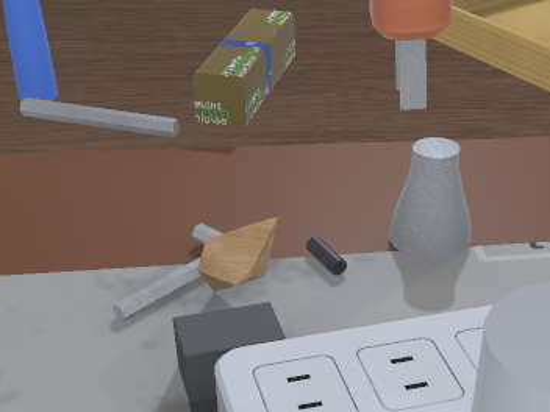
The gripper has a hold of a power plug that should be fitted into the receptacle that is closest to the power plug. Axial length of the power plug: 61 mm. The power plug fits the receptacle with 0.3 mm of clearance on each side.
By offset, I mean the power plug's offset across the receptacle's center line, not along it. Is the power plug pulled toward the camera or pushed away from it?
pushed

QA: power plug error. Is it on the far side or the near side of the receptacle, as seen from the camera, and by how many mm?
Far side, 7.7 mm

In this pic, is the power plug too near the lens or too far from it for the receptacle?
Too far

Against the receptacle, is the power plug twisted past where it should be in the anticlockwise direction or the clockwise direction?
clockwise

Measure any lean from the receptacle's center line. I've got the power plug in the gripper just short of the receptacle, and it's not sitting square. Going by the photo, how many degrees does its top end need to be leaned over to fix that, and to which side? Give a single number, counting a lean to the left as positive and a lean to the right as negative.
-4°

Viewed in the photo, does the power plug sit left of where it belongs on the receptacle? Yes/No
Yes

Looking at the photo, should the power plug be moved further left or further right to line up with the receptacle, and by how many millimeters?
Further right, 3.8 mm

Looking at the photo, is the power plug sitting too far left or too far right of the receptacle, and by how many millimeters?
Too far left, 3.8 mm
